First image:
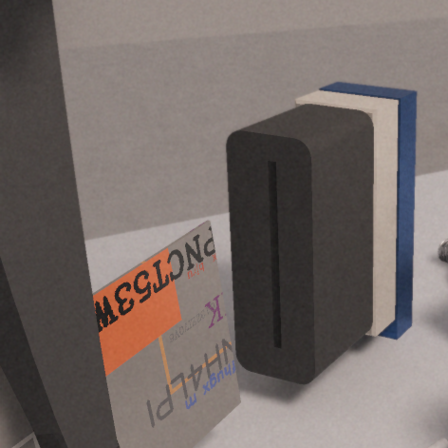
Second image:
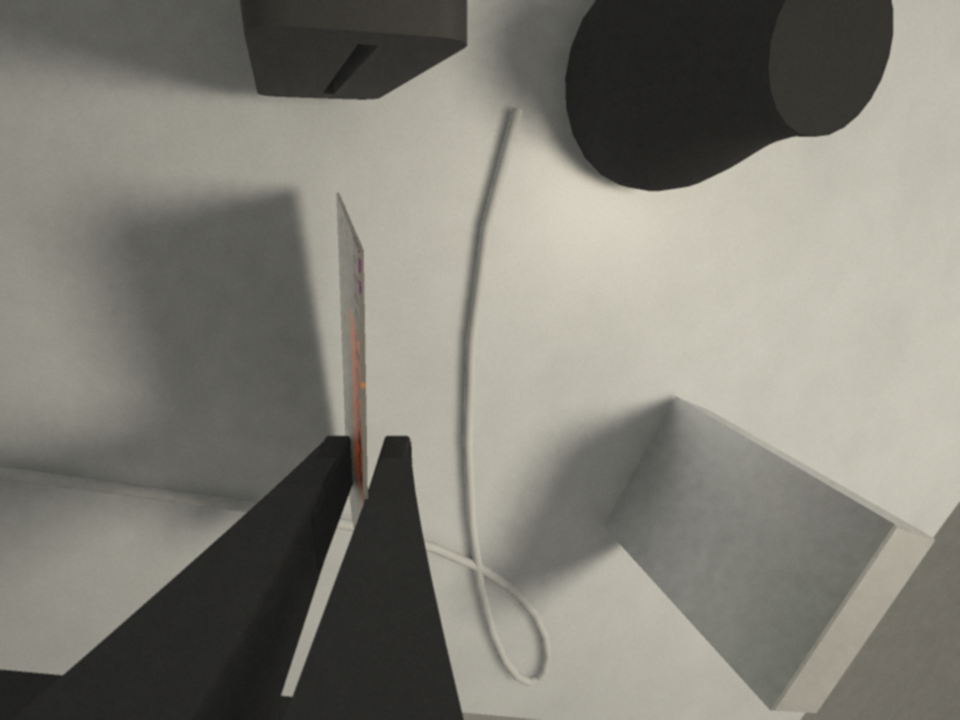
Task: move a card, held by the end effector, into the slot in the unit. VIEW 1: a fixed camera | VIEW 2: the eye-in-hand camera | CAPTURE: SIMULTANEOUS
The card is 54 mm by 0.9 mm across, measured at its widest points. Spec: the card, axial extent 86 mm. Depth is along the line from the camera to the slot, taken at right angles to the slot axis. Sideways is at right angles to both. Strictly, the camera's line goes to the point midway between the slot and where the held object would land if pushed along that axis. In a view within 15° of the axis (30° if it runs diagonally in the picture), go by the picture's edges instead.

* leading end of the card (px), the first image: (225, 314)
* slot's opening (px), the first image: (274, 257)
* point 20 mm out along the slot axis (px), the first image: (233, 283)
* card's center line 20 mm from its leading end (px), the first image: (175, 353)
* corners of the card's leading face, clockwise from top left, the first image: (208, 224), (211, 225), (240, 397), (238, 397)
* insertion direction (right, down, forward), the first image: [0.40, -0.30, 0.86]
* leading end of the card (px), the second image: (347, 214)
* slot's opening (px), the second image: (342, 75)
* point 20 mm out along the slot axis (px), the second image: (352, 196)
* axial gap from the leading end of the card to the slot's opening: 23.8 mm
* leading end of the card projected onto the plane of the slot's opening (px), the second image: (336, 81)
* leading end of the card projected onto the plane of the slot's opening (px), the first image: (274, 282)
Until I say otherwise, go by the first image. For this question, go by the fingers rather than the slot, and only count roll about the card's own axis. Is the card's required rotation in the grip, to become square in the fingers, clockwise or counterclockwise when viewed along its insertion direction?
Counterclockwise
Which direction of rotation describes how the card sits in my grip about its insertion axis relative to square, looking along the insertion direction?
Clockwise
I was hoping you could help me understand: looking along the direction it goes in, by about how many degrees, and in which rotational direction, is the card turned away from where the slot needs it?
3° counterclockwise
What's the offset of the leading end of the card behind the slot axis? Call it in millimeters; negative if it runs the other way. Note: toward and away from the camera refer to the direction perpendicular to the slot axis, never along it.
4.8
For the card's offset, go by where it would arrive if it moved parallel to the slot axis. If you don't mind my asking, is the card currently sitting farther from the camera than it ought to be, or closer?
farther
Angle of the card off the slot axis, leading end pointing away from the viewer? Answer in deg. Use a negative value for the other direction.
-5
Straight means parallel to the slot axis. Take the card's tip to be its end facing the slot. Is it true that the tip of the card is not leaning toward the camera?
No
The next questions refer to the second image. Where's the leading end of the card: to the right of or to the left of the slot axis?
left
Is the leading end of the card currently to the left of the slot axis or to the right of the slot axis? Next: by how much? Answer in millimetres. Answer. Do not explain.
1.2 mm left
